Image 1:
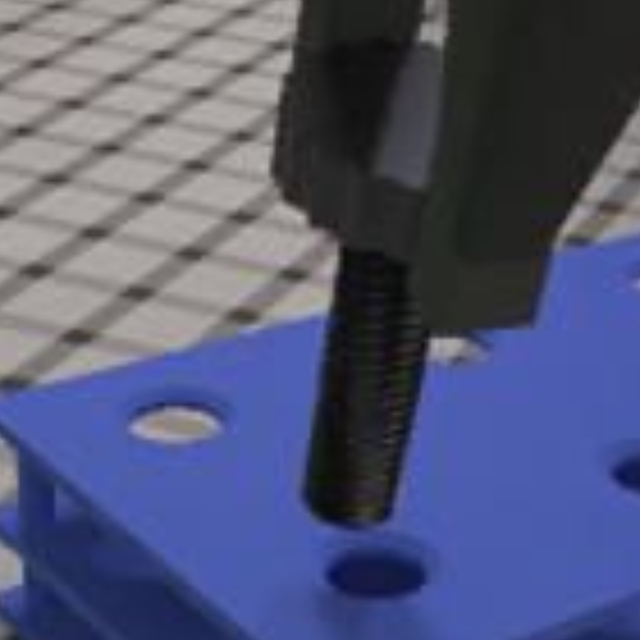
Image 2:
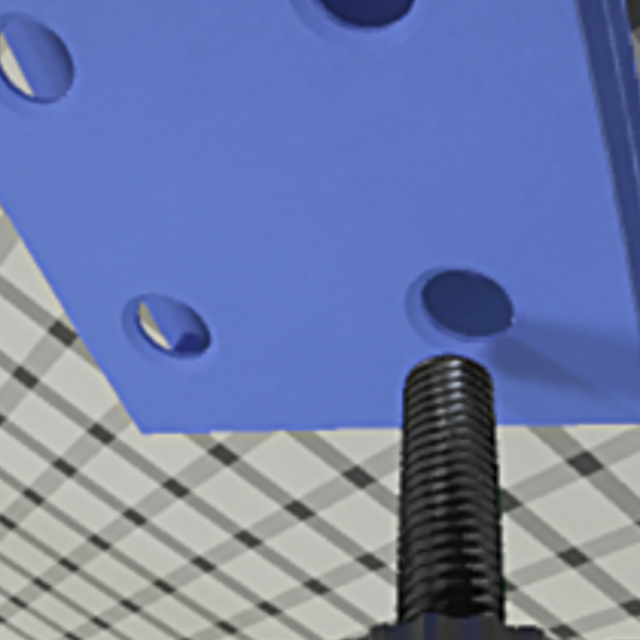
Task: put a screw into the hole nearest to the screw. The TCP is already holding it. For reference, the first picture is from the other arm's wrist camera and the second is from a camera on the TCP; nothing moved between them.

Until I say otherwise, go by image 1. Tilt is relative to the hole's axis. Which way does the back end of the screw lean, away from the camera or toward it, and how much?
Toward the camera, 12 degrees.

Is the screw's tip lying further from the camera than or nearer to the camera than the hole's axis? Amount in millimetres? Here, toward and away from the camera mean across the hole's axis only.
Nearer, 1.5 mm

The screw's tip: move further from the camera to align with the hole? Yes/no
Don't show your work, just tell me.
Yes

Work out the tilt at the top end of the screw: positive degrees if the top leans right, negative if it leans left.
+7°

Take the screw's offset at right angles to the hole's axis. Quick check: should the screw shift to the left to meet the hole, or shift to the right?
It should shift to the right.

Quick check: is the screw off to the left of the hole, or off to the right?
It's off to the left.
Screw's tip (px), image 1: (348, 499)
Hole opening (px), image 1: (376, 563)
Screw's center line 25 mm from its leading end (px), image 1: (379, 331)
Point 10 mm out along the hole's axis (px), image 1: (379, 492)
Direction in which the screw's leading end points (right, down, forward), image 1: [-0.17, 0.72, 0.67]
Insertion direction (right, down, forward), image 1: [-0.06, 0.86, 0.51]
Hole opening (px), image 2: (464, 313)
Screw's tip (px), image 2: (448, 385)
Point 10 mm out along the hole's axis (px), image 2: (447, 365)
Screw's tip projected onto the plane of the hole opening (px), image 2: (464, 336)
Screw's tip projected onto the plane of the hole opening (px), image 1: (345, 568)

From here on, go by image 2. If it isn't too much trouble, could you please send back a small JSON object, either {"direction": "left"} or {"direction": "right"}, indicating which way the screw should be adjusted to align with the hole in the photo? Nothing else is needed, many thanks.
{"direction": "left"}

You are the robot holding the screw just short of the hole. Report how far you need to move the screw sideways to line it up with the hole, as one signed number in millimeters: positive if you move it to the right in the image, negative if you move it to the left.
-1.0 mm
